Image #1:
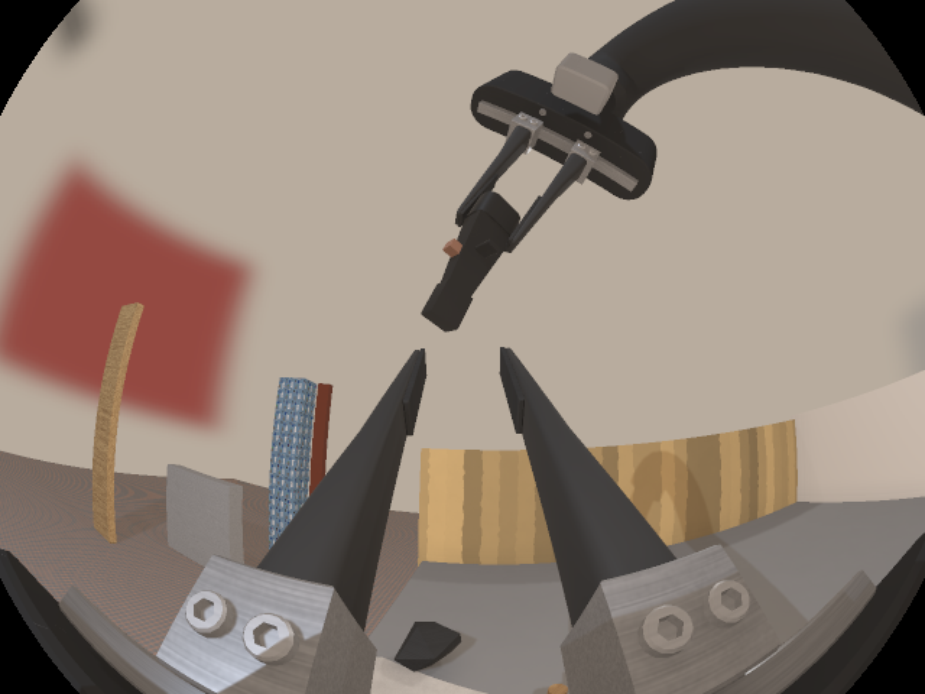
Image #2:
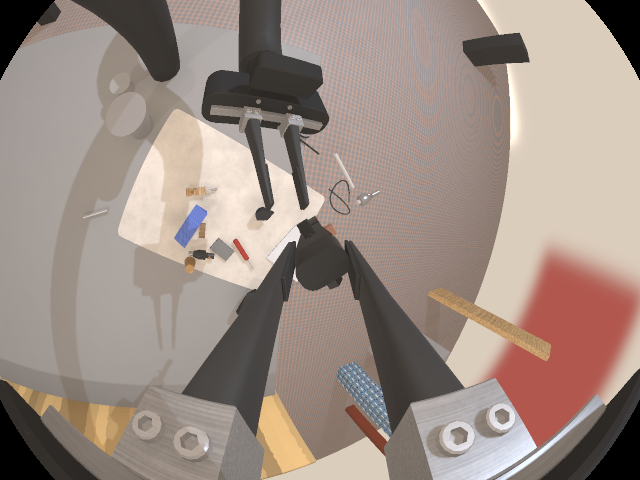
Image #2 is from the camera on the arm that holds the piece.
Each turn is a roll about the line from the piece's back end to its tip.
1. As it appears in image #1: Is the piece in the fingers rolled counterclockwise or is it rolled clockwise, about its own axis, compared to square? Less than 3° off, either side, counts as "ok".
Clockwise
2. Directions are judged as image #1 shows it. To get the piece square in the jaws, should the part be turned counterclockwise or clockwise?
Counterclockwise
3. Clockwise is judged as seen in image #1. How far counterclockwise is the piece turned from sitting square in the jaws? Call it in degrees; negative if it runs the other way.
-30
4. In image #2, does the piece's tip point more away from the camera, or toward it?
Away
